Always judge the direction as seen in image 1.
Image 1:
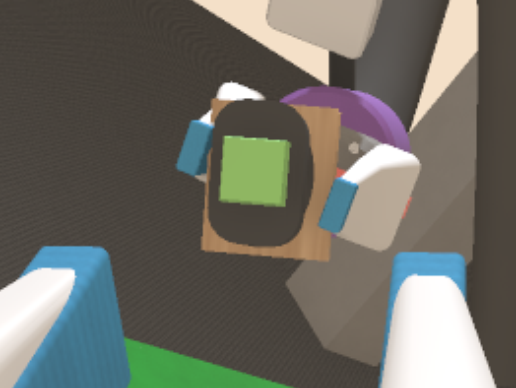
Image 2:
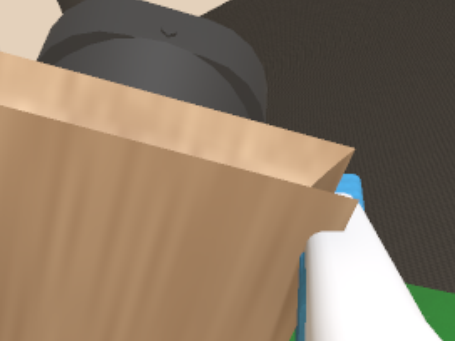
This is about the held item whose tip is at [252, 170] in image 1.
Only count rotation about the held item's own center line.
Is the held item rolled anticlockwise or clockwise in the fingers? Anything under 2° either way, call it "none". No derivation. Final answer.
Anticlockwise

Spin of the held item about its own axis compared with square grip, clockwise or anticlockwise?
Anticlockwise
